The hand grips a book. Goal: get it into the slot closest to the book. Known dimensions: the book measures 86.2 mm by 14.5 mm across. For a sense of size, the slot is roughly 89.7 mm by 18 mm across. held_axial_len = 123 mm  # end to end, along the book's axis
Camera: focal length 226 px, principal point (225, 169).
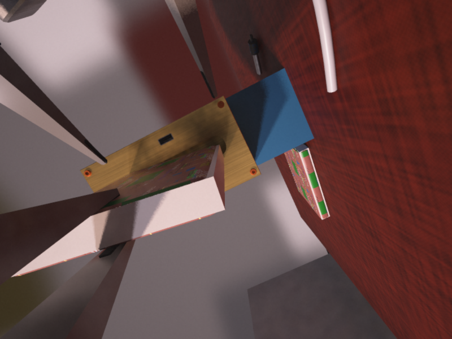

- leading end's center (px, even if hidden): (175, 166)
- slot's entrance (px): (179, 164)
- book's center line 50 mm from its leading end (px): (160, 180)
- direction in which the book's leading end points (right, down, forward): [-0.01, -0.19, 0.98]
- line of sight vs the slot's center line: 15°
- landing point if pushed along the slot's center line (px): (175, 166)
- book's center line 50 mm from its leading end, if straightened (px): (159, 179)
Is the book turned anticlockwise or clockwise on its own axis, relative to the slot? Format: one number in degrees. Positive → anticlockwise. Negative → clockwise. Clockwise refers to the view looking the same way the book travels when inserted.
-8
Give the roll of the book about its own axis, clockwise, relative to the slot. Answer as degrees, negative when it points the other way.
8
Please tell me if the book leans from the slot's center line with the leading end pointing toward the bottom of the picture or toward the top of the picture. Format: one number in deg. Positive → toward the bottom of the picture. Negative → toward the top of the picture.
-1
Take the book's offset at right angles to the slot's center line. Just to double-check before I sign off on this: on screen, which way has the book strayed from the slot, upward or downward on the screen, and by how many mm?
Downward, 1.7 mm
